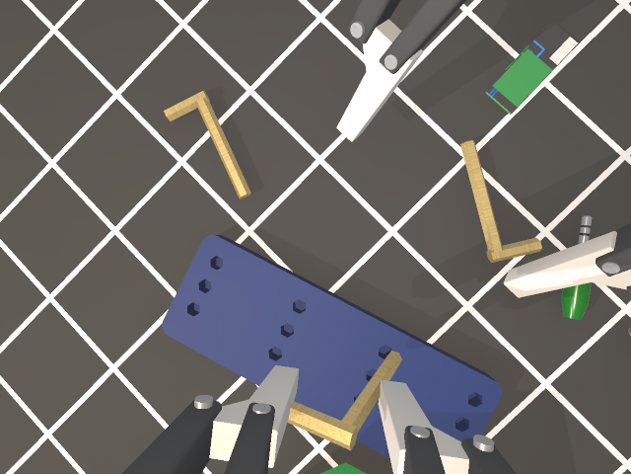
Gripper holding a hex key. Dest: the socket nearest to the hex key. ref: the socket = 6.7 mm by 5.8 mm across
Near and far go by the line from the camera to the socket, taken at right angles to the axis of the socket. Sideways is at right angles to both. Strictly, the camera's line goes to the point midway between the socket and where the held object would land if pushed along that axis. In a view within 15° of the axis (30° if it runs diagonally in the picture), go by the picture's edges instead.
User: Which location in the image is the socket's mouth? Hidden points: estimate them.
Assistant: [385, 352]
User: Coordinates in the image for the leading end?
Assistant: [395, 357]
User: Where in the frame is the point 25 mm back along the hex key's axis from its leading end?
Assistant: [375, 387]
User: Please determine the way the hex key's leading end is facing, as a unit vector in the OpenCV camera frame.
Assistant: [0.48, -0.13, 0.87]
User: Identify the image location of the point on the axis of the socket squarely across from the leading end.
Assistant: [387, 357]
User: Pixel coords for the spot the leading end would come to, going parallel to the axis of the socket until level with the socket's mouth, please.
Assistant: [392, 352]
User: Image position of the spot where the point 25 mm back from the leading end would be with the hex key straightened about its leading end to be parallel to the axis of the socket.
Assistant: [405, 381]
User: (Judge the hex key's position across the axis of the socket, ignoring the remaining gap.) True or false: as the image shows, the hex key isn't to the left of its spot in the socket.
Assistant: True
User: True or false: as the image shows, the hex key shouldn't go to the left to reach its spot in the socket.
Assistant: False
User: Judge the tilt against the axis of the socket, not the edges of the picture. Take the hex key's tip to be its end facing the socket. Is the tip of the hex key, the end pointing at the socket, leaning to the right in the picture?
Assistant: Yes
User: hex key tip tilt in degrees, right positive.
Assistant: 25.5
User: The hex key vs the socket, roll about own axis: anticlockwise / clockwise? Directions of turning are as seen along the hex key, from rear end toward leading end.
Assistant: anticlockwise
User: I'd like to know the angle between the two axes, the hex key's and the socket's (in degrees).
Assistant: 25.5
